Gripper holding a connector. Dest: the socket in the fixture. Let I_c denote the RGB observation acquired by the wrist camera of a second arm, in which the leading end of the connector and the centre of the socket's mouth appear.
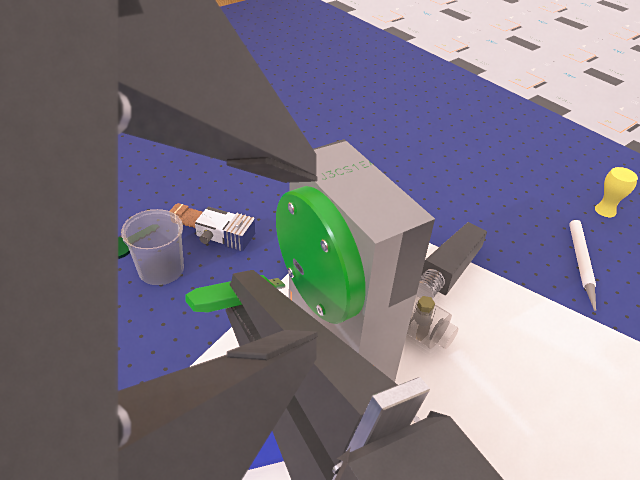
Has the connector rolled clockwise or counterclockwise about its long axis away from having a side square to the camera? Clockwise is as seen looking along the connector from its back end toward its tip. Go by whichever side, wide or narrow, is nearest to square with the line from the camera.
Clockwise
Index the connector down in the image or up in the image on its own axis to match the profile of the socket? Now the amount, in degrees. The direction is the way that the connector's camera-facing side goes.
Hard to tell from this view: probably between 4° up and 24° down. I'd look again from closer, or from another side.
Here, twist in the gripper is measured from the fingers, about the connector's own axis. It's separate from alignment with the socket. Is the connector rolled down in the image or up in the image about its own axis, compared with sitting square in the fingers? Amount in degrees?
Hard to tell from this view: somewhere between 32° up and 4° up. I'd look again from closer, or from another side.
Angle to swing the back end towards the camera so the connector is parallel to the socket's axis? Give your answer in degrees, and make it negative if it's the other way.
-11
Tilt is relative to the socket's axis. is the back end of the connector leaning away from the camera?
no
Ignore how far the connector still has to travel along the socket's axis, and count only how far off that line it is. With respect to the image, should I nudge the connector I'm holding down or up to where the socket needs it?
up
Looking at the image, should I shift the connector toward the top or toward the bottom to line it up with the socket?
Shift it toward the top of the image.
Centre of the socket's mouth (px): (298, 266)
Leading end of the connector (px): (281, 282)
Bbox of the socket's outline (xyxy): [294, 260, 302, 273]
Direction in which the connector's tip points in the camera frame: [0.82, -0.15, 0.55]
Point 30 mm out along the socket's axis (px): (245, 288)
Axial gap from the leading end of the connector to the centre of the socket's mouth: 12.7 mm
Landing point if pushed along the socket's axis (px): (303, 273)
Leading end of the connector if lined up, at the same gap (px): (276, 275)
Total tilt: 14°
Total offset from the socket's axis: 5.1 mm
